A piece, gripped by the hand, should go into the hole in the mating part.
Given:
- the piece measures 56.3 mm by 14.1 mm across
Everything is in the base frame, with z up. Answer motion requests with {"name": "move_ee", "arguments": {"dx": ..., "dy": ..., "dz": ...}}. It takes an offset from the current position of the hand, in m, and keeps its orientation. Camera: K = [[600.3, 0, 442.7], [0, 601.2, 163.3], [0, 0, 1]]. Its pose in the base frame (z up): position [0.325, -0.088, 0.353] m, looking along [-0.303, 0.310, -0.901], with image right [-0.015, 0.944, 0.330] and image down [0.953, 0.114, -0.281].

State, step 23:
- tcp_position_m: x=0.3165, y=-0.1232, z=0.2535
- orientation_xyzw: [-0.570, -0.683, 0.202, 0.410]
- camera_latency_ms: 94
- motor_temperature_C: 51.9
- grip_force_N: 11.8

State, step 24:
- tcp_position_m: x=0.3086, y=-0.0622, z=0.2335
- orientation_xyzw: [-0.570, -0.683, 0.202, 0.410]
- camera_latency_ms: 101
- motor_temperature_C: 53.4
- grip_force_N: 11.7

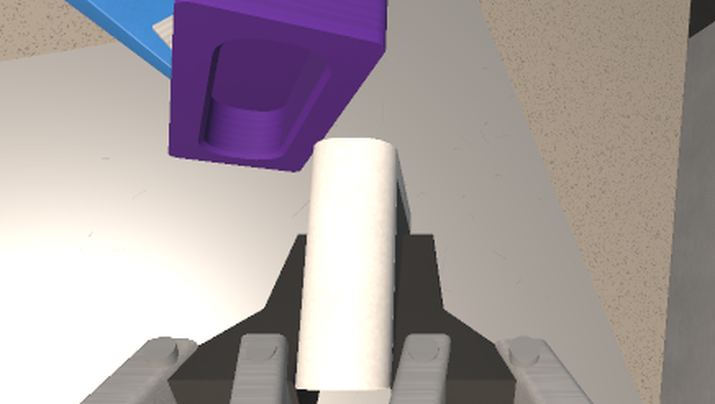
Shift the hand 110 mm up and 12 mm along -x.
{"name": "move_ee", "arguments": {"dx": -0.0120, "dy": 0.0000, "dz": 0.1100}}

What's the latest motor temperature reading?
53.4 C

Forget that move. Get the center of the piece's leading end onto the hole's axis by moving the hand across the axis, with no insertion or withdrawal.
{"name": "move_ee", "arguments": {"dx": 0.0003, "dy": -0.0240, "dz": -0.0042}}

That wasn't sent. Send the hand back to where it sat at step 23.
{"name": "move_ee", "arguments": {"dx": 0.0079, "dy": -0.0610, "dz": 0.0200}}
